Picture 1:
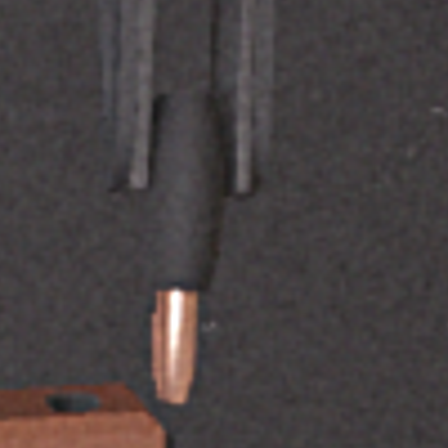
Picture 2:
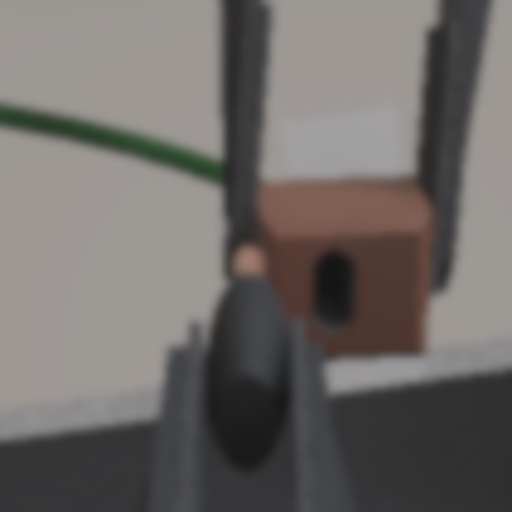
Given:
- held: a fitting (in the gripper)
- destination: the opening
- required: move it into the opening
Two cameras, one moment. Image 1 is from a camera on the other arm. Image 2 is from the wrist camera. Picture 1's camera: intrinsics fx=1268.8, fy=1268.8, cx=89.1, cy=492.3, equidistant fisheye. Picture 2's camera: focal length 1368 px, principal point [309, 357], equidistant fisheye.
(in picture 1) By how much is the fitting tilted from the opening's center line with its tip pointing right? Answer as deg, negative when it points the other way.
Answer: -4.1

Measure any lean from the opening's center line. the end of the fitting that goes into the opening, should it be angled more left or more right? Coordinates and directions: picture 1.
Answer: right

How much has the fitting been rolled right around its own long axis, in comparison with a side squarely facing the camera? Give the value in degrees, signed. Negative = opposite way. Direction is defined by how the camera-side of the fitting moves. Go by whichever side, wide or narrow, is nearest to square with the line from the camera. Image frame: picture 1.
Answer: 8.9

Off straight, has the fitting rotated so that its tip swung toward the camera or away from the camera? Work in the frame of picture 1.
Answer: Toward the camera

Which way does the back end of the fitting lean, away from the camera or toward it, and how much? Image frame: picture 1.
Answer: Away from the camera, 5.4 degrees.

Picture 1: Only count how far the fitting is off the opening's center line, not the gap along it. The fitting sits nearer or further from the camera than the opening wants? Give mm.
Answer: Nearer, 2.5 mm.

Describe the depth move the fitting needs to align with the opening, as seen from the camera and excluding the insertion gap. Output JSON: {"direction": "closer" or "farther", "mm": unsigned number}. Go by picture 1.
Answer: {"direction": "farther", "mm": 2.5}
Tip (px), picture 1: [171, 399]
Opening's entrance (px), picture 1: [72, 401]
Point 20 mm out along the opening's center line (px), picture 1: [65, 227]
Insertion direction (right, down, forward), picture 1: [0.04, 0.96, 0.28]
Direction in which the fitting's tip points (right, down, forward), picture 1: [-0.04, 0.98, 0.18]
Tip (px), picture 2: [249, 269]
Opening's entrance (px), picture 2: [334, 291]
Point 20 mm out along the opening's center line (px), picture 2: [357, 363]
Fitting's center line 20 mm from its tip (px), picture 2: [248, 353]
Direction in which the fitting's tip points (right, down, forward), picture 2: [-0.03, -0.54, 0.84]
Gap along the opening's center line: 0.5 mm
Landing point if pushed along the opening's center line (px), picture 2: [249, 267]
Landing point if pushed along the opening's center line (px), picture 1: [171, 403]

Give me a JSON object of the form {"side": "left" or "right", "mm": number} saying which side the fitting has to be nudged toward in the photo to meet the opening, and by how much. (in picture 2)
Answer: {"side": "right", "mm": 9.8}

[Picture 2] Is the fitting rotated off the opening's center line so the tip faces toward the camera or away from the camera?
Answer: Toward

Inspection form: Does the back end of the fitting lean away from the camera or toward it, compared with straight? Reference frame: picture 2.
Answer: The back end leans 3.7° away from the camera.
